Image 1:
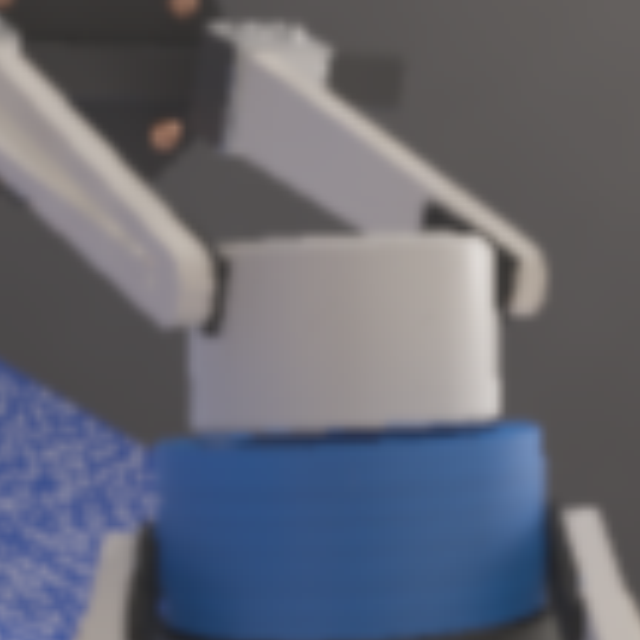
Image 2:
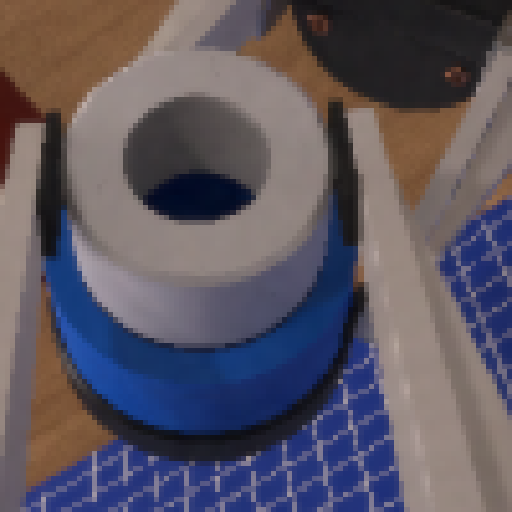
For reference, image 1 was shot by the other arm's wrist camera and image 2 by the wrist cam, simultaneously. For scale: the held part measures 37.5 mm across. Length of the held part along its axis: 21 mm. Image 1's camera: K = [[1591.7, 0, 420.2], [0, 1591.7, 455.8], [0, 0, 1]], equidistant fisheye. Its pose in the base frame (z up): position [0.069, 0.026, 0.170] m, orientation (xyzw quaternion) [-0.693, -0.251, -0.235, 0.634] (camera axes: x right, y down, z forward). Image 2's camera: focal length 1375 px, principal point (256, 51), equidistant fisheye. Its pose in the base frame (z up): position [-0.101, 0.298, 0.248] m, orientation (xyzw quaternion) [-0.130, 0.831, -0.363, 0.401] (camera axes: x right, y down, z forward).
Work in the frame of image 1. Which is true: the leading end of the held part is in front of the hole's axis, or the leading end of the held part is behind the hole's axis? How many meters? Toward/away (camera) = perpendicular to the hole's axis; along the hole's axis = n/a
0.0000 m

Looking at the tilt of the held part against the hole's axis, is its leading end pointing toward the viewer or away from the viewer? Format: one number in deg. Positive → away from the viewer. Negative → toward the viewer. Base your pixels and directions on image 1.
0.0
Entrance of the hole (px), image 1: (346, 435)
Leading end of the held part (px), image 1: (345, 419)
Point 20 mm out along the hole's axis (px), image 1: (339, 273)
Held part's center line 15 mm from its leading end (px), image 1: (340, 297)
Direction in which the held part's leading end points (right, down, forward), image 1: [0.04, 1.00, 0.07]
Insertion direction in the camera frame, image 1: [0.04, 1.00, 0.07]
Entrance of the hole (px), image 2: (200, 236)
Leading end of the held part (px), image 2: (200, 230)
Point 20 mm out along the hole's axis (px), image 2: (197, 169)
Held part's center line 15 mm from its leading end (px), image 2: (197, 180)
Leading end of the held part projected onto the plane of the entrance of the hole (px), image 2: (200, 236)
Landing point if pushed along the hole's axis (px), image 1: (346, 435)
